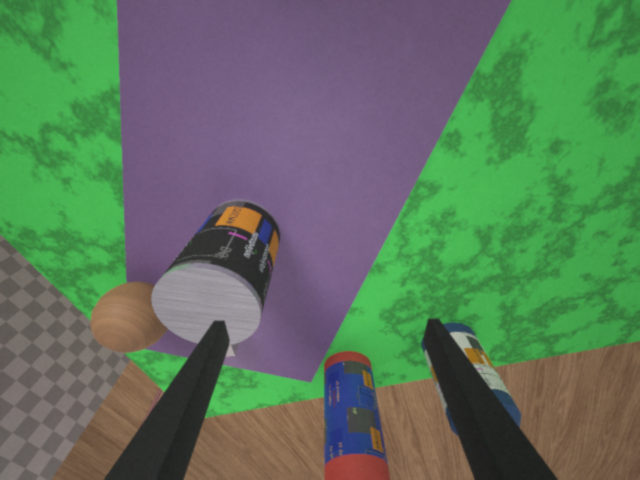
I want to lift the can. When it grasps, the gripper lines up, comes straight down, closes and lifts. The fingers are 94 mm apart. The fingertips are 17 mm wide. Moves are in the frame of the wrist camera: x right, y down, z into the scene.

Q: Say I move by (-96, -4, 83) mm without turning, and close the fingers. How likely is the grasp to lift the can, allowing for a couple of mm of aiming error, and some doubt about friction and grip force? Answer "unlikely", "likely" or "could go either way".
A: unlikely

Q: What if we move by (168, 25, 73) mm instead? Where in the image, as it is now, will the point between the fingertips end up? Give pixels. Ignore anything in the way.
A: (552, 332)

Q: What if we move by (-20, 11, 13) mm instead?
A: (287, 341)

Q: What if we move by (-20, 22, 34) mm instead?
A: (291, 348)

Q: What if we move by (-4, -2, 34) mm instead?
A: (318, 307)
